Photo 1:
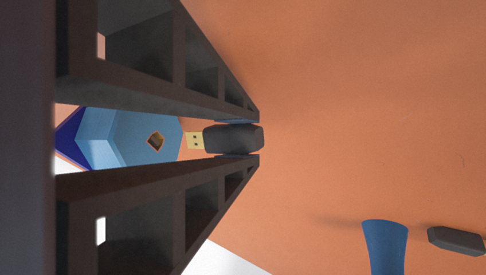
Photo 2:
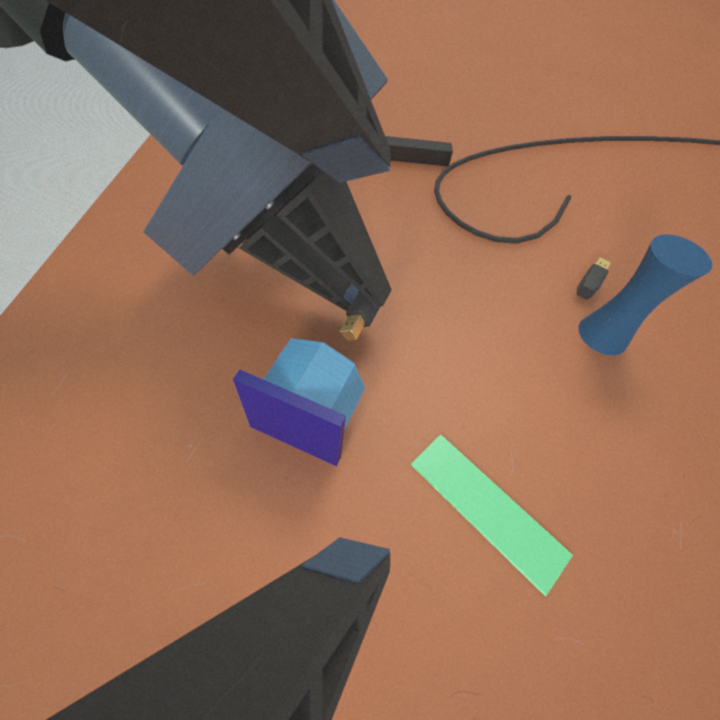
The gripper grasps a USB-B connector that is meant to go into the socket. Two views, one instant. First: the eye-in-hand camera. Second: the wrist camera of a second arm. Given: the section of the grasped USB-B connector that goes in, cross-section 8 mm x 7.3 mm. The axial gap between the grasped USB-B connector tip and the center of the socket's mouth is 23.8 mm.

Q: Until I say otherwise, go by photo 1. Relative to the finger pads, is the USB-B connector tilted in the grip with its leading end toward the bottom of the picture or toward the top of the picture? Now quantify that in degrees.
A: 0°
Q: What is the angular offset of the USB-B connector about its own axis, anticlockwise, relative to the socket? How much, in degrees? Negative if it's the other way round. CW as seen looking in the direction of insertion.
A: -36
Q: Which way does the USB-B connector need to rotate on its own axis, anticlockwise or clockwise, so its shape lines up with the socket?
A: Anticlockwise
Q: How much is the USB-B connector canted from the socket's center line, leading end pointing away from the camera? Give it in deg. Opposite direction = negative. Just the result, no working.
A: 0
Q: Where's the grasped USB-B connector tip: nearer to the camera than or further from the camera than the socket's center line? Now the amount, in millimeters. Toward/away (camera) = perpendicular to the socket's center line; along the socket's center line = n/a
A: 0.9 mm further
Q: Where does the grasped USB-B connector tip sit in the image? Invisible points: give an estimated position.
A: (191, 138)
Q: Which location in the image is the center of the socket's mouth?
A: (156, 140)
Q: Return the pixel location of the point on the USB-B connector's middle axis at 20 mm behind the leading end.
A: (225, 138)
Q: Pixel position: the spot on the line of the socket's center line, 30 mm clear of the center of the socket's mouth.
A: (199, 141)
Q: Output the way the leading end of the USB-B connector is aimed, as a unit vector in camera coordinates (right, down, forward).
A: [-0.88, 0.00, 0.47]
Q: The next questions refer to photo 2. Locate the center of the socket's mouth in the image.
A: (329, 368)
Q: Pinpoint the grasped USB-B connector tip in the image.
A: (348, 335)
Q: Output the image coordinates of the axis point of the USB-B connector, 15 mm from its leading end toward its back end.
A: (359, 316)
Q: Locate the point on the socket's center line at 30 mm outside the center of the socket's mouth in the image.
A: (353, 325)
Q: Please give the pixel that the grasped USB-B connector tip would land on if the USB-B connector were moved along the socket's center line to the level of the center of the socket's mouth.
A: (328, 370)
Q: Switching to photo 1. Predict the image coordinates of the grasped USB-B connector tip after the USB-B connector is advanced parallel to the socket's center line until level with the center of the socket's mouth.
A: (157, 138)
